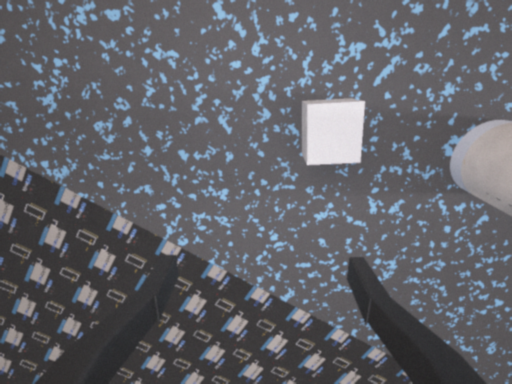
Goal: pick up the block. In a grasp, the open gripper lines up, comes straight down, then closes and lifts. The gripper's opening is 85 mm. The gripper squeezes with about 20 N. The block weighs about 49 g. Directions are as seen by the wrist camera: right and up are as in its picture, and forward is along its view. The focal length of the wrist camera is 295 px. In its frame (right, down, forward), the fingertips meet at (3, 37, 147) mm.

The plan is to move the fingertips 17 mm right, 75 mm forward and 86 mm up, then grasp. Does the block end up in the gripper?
No

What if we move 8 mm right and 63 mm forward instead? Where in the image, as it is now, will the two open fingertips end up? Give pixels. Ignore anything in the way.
(212, 243) and (331, 245)

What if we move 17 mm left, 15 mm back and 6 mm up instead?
(131, 261) and (321, 263)
